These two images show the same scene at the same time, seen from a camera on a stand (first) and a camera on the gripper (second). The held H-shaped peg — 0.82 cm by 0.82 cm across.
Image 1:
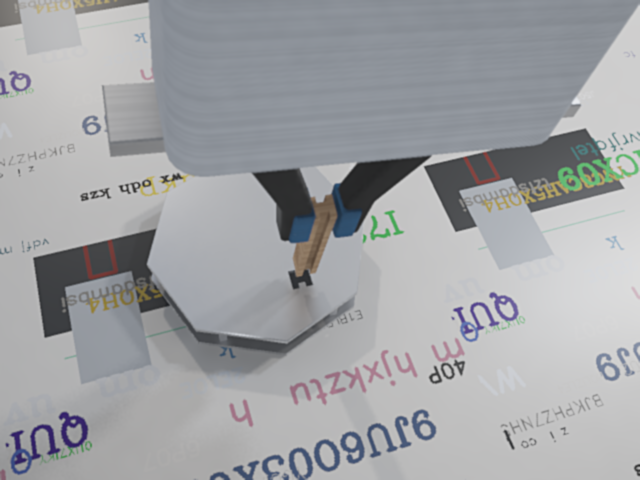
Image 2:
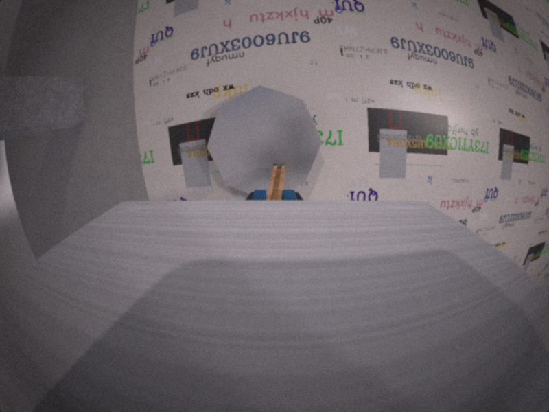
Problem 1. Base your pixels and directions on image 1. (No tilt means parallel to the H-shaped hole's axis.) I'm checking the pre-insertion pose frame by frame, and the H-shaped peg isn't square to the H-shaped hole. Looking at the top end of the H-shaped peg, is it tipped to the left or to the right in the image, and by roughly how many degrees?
To the right, about 4.2°
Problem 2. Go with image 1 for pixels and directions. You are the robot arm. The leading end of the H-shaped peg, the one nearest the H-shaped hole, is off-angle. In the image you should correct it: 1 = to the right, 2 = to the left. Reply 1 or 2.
1
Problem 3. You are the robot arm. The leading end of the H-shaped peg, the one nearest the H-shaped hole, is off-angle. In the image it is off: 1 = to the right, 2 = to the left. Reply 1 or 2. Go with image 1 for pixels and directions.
2
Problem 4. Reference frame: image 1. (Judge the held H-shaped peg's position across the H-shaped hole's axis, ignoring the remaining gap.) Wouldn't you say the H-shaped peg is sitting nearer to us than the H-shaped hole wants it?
No
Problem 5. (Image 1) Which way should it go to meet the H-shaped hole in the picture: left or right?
Left
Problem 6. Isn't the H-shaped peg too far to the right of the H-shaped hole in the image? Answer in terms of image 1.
Yes
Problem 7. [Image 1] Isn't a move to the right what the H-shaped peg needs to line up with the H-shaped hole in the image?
No
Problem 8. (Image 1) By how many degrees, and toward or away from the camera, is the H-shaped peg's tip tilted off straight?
8.6 degrees, away from the camera.
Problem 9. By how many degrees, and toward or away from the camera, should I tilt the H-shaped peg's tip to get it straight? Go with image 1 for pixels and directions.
8.6 degrees, toward the camera.
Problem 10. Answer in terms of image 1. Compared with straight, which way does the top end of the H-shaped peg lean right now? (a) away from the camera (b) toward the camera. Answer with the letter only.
b
